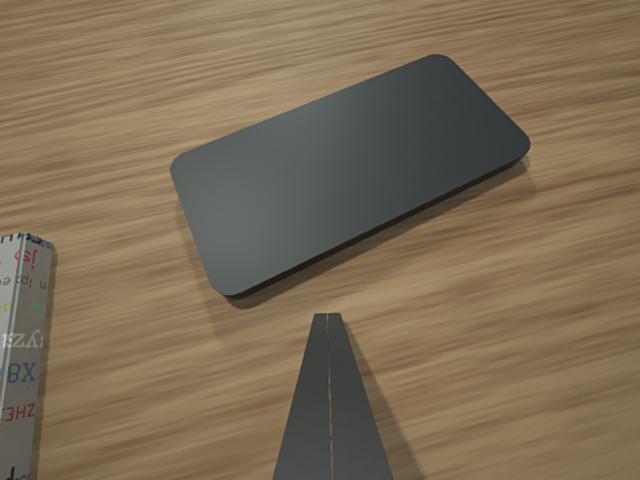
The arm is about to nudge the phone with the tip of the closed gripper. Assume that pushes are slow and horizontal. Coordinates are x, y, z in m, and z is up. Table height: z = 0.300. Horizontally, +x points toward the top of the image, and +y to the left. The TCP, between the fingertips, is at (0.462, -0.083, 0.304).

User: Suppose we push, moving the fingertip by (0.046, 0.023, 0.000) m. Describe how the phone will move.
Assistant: It slides, and turns clockwise by about 20° (seen from above).

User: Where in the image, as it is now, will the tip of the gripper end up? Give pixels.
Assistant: (273, 208)

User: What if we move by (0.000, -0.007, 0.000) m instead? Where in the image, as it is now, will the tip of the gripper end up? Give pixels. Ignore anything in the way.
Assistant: (346, 317)

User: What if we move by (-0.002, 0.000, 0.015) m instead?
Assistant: (327, 316)
